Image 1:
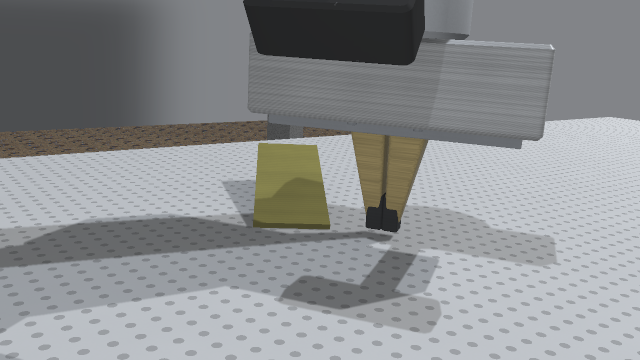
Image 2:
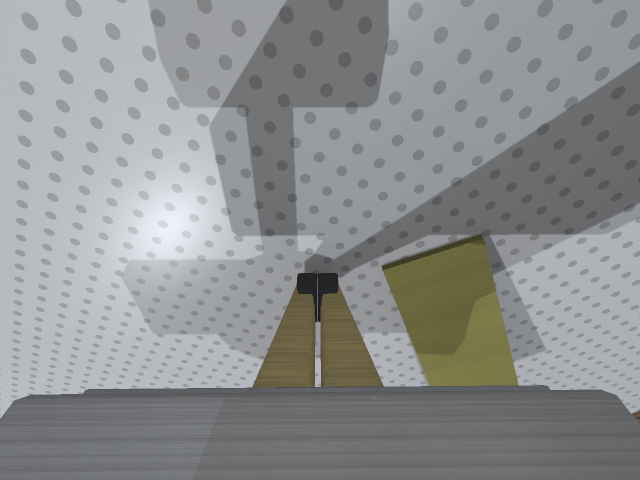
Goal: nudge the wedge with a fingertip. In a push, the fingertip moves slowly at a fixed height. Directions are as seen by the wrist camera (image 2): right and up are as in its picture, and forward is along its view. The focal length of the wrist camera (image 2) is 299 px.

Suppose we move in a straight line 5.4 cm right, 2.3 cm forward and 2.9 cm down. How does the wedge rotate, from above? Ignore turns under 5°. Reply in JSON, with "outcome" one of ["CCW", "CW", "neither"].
{"outcome": "CW"}

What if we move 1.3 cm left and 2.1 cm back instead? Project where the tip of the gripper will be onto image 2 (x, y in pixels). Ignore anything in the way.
(282, 288)

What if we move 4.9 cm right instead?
(426, 280)

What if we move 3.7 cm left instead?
(235, 280)

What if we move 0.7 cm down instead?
(317, 297)
